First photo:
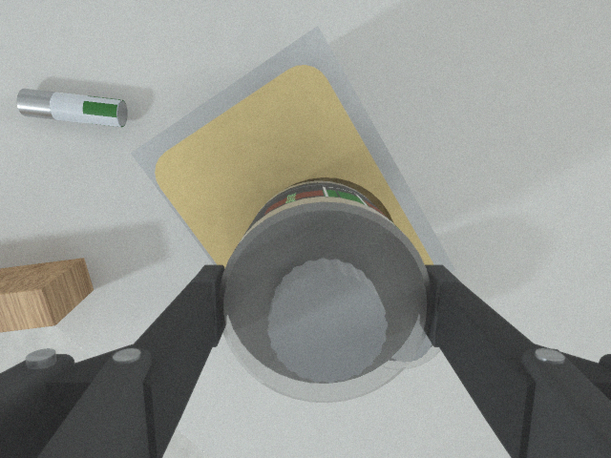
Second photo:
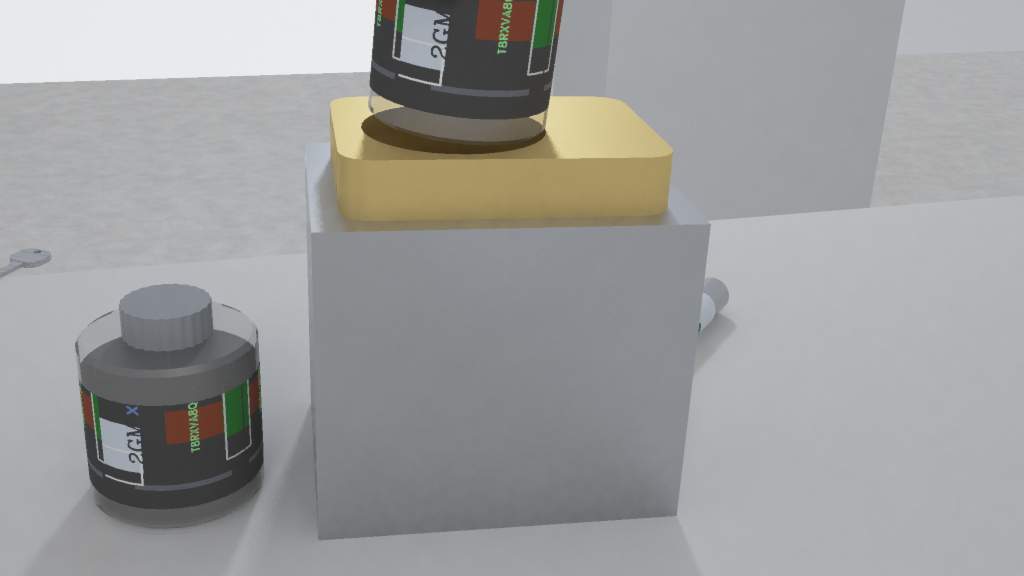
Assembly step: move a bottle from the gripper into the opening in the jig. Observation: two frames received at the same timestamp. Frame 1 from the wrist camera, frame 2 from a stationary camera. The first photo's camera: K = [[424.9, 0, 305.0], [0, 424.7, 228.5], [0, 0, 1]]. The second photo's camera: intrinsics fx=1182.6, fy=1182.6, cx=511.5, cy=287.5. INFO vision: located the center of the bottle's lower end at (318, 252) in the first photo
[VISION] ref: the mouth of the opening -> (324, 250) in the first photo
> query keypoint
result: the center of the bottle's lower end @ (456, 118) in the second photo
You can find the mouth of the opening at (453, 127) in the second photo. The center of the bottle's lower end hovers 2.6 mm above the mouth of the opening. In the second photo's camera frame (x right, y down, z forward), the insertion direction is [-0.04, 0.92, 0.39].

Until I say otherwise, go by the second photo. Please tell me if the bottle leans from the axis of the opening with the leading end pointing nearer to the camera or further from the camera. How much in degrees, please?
further, 1°
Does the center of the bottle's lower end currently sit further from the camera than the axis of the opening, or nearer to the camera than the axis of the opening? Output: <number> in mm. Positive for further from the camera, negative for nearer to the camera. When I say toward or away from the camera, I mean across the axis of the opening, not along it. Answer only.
2.4
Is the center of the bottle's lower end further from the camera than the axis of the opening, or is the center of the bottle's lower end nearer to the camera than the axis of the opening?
further
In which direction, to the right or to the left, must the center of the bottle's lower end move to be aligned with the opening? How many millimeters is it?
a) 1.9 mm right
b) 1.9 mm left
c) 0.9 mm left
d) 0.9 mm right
c
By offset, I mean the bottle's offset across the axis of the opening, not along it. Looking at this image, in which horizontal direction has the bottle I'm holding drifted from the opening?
To the right.
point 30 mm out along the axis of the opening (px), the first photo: (329, 277)
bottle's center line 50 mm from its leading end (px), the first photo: (323, 294)
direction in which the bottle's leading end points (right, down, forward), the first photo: [0.00, -0.21, 0.98]
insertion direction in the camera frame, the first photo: [-0.02, -0.29, 0.96]
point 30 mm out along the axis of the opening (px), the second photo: (456, 41)
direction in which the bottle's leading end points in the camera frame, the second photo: [-0.13, 0.91, 0.40]
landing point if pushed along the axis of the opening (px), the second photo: (456, 125)
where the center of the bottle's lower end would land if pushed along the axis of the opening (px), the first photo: (318, 250)
